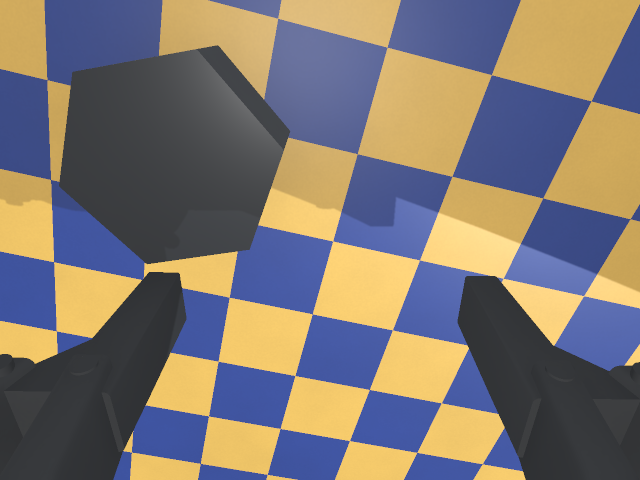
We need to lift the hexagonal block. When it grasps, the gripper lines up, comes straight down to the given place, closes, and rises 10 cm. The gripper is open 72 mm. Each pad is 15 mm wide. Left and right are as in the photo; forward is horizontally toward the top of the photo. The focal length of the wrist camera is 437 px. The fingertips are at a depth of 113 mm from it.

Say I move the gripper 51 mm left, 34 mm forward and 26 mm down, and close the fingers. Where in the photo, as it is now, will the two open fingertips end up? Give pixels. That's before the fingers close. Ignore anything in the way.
(12, 141) and (270, 144)

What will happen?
A finger hits the hexagonal block on the way in.

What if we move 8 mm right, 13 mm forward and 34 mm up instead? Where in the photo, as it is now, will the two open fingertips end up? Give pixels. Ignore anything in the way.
(162, 339) and (571, 344)
